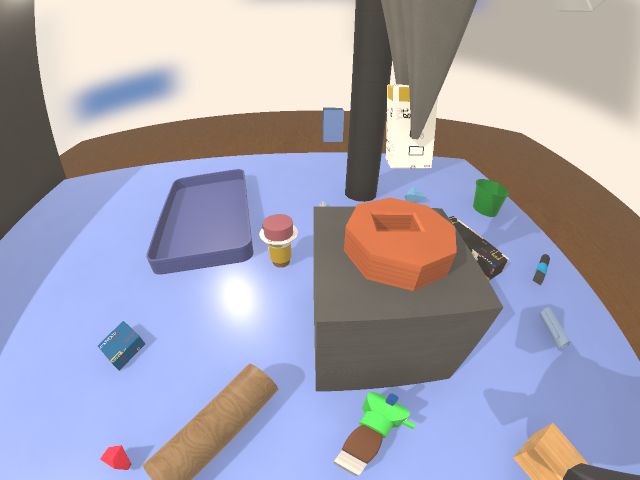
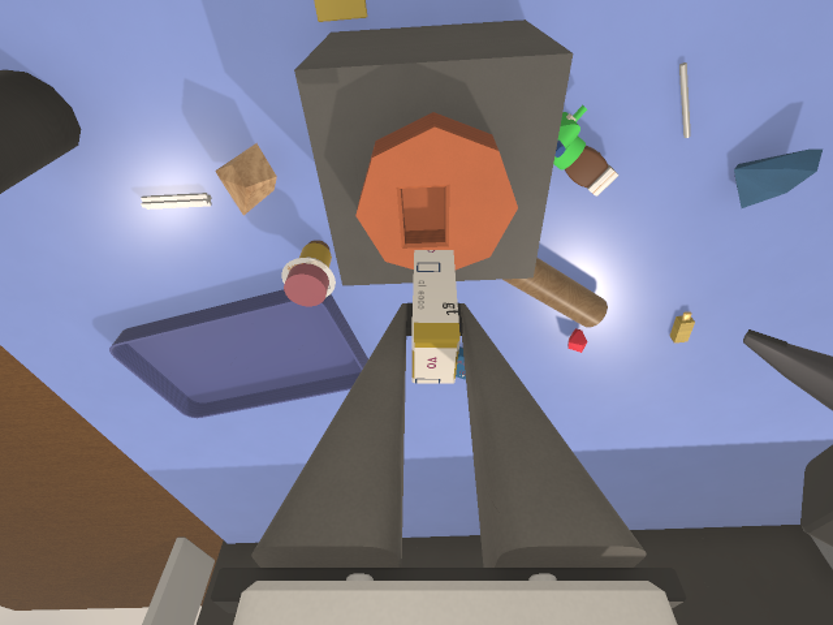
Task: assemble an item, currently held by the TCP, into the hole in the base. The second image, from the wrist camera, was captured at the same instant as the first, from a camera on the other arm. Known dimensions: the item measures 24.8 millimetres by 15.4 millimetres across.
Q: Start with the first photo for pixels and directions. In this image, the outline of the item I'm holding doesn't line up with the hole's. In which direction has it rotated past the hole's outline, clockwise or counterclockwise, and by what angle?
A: Clockwise, 3°.

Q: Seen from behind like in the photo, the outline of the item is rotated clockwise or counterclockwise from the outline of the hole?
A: clockwise

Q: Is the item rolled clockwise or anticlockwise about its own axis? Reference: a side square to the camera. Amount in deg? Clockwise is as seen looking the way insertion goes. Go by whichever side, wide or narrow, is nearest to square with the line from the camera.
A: anticlockwise, 16°

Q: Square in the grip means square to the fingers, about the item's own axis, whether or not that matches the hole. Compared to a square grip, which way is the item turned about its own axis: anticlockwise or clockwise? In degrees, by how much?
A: 0°

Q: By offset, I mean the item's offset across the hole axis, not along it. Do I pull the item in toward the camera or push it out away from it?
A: Push it out away from the camera, 3.2 mm.

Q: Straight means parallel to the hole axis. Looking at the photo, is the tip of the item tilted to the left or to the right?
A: To the right.

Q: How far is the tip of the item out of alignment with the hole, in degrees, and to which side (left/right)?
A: 5 degrees, right
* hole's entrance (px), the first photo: (397, 221)
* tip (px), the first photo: (407, 164)
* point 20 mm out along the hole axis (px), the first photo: (402, 195)
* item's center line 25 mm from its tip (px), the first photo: (410, 124)
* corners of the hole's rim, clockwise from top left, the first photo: (372, 212), (413, 213), (422, 230), (378, 230)
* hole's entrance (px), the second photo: (424, 218)
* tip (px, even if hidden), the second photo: (432, 272)
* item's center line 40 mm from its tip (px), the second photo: (434, 348)
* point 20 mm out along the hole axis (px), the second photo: (424, 240)
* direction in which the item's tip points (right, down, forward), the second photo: [0.02, -0.73, 0.68]
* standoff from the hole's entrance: 43.2 mm
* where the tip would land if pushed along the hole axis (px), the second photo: (430, 220)
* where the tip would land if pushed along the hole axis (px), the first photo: (396, 223)

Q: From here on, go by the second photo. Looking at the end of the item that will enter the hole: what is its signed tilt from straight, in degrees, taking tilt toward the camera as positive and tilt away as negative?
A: 5°

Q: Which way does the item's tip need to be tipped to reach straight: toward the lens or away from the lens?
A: Away from the lens, by 5°.
